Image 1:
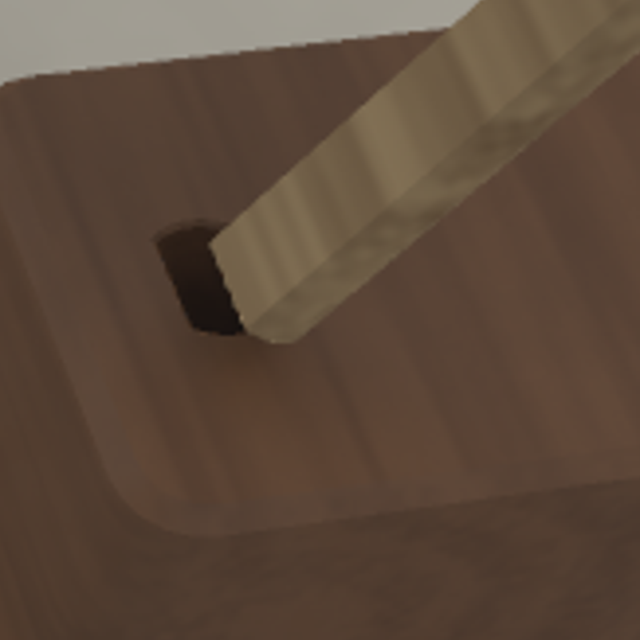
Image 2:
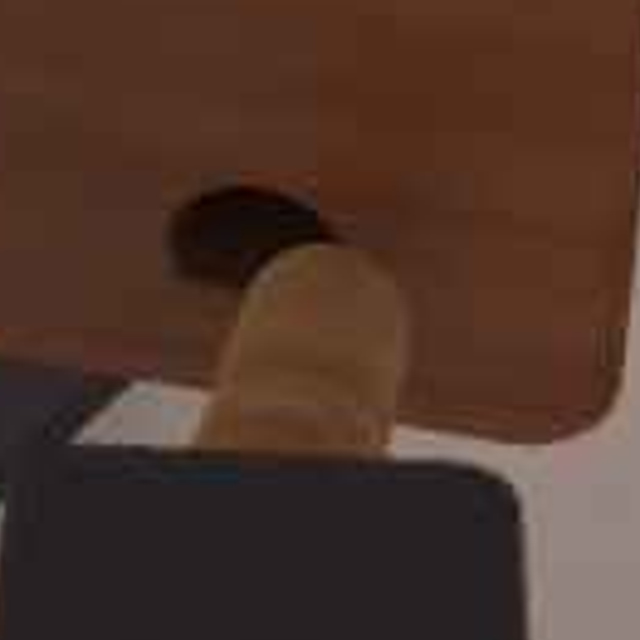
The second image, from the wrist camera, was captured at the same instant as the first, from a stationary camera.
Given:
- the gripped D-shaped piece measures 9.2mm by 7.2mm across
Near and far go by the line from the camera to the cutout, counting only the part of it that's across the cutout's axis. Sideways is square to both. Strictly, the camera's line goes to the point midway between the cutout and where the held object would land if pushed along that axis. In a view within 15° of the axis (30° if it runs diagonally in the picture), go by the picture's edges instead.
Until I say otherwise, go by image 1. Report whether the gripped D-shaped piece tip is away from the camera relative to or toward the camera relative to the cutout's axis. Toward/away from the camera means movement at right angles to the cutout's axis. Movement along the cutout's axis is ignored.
toward
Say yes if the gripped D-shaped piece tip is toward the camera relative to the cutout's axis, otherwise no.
yes
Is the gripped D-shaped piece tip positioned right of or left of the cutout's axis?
right
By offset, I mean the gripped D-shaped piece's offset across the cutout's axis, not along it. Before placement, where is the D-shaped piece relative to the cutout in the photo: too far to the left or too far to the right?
It's too far to the right.
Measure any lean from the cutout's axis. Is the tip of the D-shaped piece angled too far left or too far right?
Too far left
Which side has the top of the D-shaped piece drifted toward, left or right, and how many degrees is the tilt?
Right, 21°
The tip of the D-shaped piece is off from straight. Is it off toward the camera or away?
toward
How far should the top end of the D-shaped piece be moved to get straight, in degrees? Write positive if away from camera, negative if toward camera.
-14°
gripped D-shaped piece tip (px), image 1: [250, 293]
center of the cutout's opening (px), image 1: [214, 277]
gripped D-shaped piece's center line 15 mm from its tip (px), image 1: [400, 163]
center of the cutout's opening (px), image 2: [256, 259]
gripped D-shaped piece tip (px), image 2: [326, 324]
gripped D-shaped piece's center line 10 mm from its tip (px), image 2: [307, 393]
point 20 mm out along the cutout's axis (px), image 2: [180, 543]
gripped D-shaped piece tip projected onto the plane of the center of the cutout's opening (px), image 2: [337, 273]
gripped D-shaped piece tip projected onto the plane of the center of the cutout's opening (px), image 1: [235, 327]
